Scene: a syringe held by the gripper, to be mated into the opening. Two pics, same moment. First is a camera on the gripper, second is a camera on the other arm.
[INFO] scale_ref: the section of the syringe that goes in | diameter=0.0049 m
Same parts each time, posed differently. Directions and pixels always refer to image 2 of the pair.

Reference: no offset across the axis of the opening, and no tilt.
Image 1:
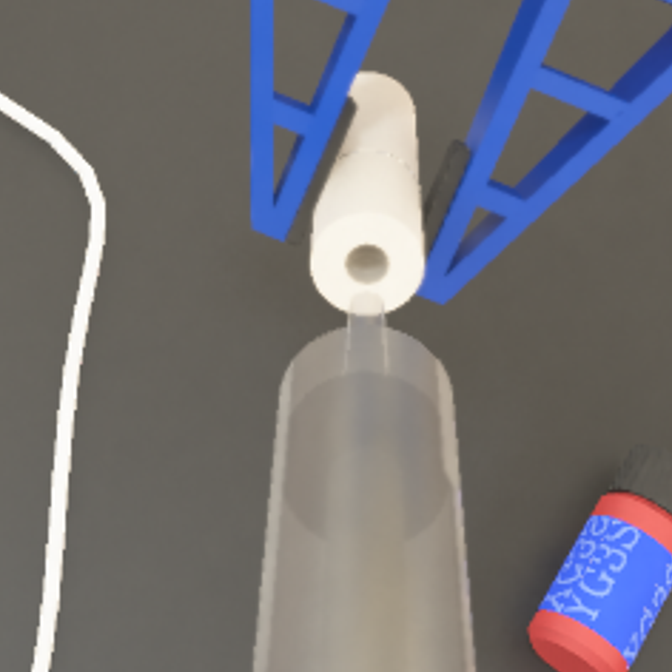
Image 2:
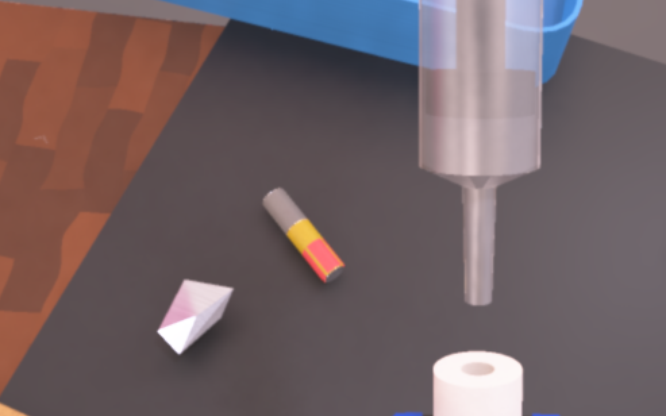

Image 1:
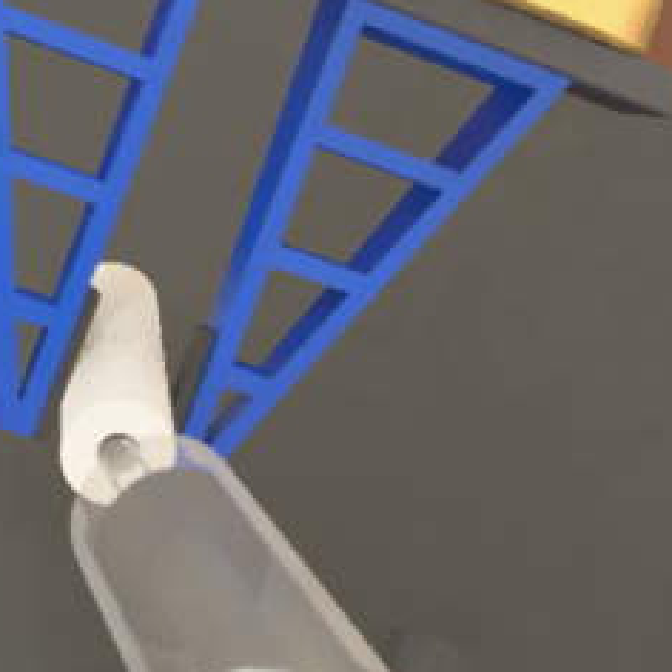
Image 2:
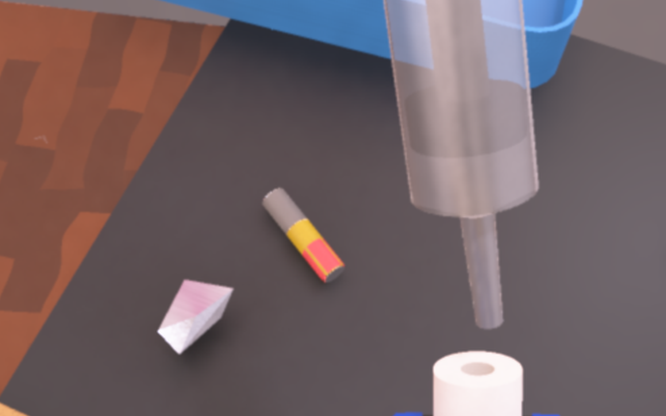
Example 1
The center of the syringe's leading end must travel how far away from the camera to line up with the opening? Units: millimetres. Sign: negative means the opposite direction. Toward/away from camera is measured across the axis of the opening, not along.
3.6
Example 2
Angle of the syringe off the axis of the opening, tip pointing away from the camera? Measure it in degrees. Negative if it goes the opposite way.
10
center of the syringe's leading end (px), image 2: [489, 321]
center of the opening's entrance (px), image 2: [477, 368]

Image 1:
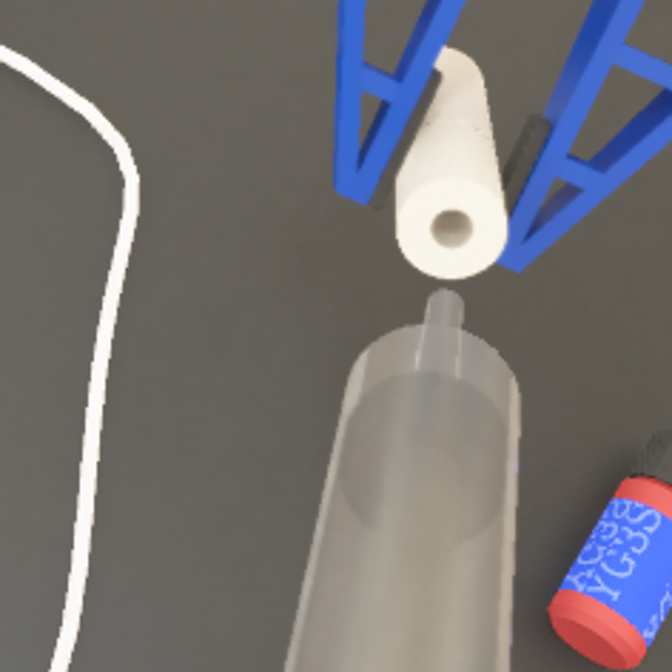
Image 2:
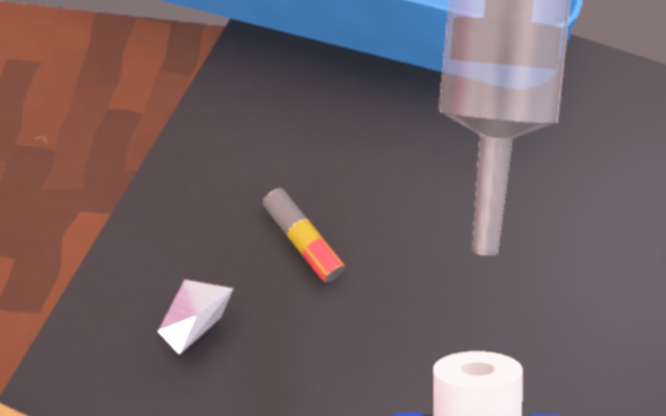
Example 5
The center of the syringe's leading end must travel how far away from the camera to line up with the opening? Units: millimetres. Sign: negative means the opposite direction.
-1.6
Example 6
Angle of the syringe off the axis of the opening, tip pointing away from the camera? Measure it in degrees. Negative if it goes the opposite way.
-3
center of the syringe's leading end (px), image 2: [484, 252]
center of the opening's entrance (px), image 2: [477, 368]
